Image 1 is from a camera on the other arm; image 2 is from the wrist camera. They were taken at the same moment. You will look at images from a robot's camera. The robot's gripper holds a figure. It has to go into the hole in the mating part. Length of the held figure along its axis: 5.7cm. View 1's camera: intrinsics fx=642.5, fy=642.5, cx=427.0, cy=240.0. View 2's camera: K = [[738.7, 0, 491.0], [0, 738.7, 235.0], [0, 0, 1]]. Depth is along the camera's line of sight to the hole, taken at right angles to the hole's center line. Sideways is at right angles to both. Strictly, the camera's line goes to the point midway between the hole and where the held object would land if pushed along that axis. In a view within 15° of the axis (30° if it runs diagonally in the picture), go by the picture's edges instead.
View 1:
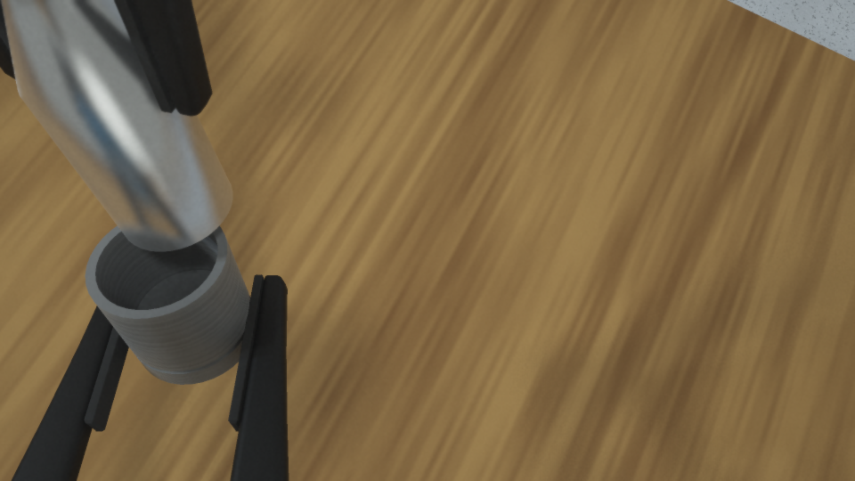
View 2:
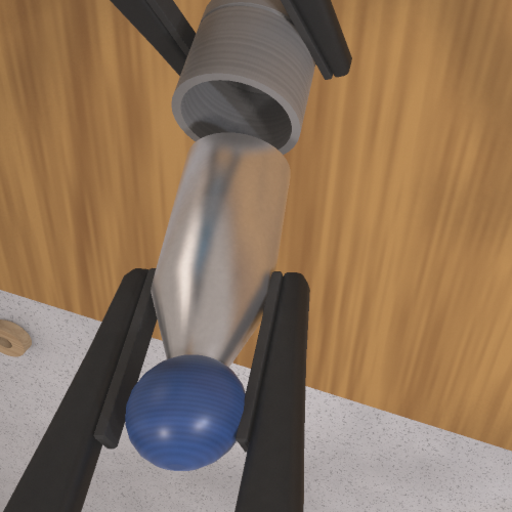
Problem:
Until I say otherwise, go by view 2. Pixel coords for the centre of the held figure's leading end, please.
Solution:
[239, 166]

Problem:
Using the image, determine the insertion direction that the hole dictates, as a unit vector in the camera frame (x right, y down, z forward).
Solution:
[0.02, -0.82, 0.58]

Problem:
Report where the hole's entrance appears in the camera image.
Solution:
[237, 120]

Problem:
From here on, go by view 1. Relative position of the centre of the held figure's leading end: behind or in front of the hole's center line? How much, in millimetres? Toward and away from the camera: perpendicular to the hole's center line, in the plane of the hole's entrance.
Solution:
4.7 mm behind

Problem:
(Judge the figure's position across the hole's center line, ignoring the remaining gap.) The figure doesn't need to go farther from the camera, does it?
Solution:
No, it doesn't.

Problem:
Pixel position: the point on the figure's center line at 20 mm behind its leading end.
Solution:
[123, 117]

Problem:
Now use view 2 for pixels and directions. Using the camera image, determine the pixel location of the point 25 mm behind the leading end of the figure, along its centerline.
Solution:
[216, 277]

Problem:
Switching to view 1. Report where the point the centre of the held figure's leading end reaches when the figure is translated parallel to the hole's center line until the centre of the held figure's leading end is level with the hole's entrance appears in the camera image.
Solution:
[185, 223]

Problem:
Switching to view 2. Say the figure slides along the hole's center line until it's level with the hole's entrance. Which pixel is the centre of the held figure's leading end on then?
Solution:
[244, 149]

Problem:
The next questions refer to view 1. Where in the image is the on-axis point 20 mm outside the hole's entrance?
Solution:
[108, 173]

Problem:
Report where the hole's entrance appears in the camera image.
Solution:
[157, 259]

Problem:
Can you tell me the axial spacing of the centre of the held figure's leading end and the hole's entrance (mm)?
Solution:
4.0

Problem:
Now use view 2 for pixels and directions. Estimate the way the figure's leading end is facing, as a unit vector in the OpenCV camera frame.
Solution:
[-0.05, -0.80, 0.60]

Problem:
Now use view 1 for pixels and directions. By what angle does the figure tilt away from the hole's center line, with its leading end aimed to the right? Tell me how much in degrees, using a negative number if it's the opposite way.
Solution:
4

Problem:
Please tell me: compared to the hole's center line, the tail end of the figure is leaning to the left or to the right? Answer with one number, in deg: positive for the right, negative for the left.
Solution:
-4

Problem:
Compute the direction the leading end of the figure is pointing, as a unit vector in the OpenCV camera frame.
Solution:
[0.08, 0.60, 0.80]

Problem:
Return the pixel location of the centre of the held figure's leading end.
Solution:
[178, 208]

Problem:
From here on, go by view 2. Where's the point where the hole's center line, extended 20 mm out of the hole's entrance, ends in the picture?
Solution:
[211, 208]
